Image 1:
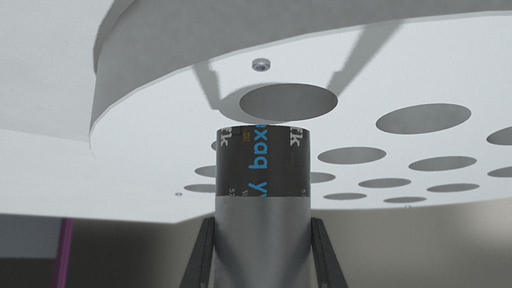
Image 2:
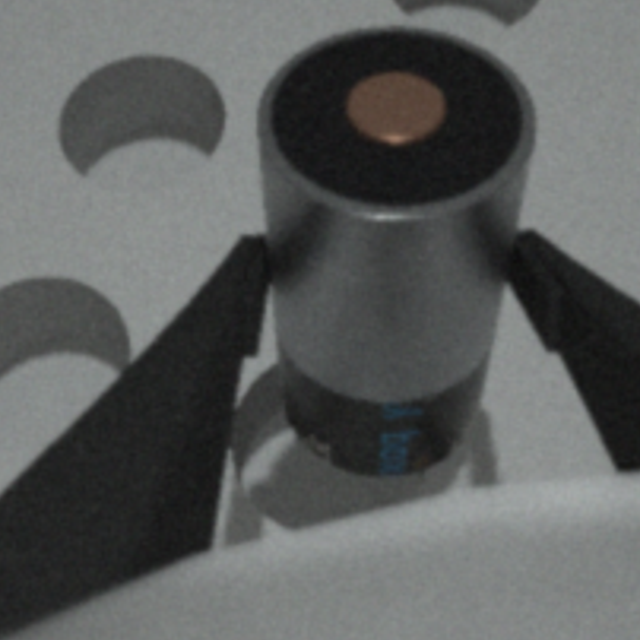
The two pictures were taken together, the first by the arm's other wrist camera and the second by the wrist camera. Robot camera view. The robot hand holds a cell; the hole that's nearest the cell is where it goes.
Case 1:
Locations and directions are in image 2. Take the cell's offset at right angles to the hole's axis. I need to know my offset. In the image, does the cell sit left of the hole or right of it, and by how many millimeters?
Right of it, 8.2 mm

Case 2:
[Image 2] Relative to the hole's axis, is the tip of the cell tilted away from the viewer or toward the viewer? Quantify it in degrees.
Toward, 10°

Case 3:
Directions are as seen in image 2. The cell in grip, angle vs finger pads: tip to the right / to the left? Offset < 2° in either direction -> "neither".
neither

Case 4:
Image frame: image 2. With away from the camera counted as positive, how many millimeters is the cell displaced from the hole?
6.4 mm

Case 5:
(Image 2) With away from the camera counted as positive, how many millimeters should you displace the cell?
-6.4 mm
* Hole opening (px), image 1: x=288, y=104
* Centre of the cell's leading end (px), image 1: x=263, y=131
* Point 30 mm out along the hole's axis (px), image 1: x=289, y=190
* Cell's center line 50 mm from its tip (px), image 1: x=262, y=277
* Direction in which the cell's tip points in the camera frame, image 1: [0.01, -0.99, 0.12]
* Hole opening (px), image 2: x=329, y=438
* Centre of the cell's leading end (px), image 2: x=380, y=387
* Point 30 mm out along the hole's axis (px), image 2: x=327, y=370
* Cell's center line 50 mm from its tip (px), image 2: x=391, y=177
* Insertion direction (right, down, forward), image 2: [0.04, 0.46, 0.89]
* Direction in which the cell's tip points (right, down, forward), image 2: [0.04, 0.61, 0.79]
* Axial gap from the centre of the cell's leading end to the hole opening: 8.0 mm
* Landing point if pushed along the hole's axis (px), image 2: x=378, y=405
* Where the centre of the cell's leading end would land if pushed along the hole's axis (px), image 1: x=263, y=110
